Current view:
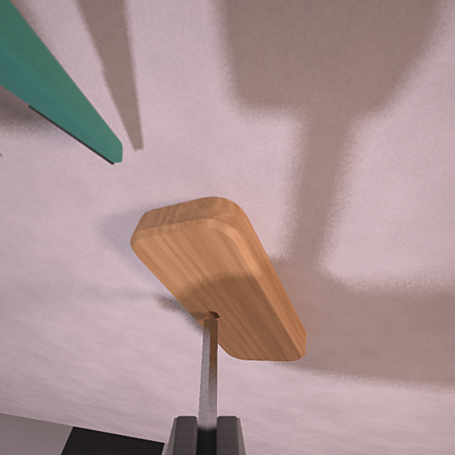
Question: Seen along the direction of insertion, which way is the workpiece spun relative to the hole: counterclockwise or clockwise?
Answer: It's spun clockwise.
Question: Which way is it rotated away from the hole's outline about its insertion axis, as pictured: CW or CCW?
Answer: CW
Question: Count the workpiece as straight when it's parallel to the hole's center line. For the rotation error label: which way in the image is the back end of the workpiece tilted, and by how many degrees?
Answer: Right, 9°
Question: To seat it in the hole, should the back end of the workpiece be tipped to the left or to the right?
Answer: left
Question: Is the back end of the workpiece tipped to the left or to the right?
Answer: right
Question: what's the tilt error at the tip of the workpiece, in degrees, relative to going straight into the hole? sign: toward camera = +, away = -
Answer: -20°
